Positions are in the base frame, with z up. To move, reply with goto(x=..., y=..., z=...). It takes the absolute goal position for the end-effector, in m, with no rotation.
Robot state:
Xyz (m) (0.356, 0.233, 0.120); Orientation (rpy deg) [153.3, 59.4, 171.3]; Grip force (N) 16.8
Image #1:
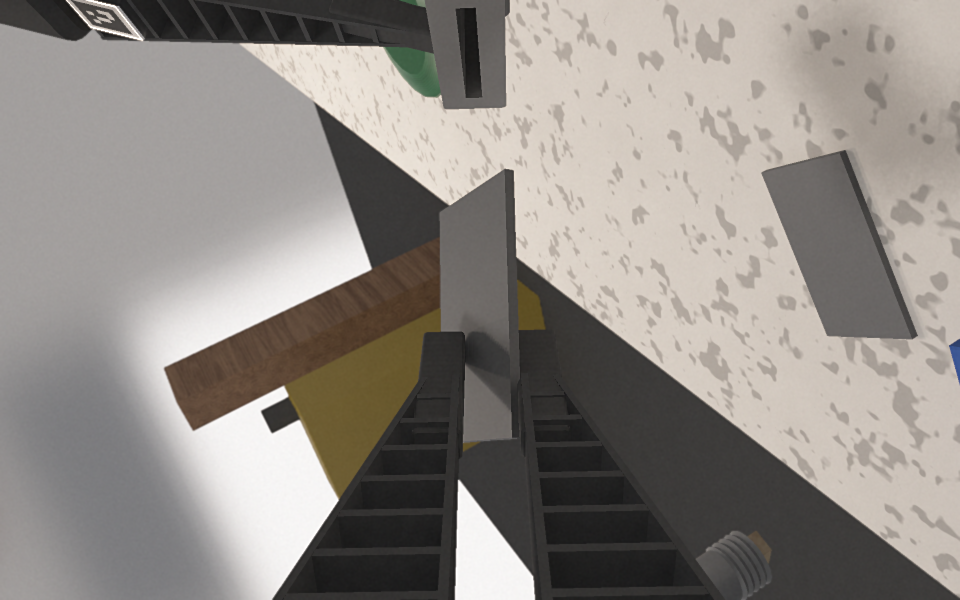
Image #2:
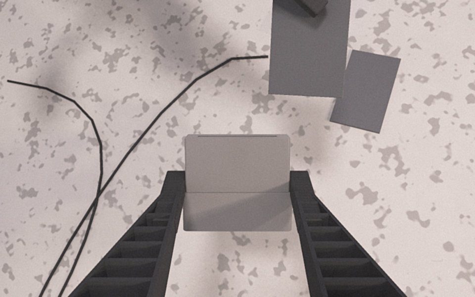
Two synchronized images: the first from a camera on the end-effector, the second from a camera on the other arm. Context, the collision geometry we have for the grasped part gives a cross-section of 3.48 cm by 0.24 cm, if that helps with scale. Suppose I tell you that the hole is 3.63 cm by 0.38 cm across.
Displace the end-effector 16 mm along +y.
goto(x=0.356, y=0.249, z=0.120)
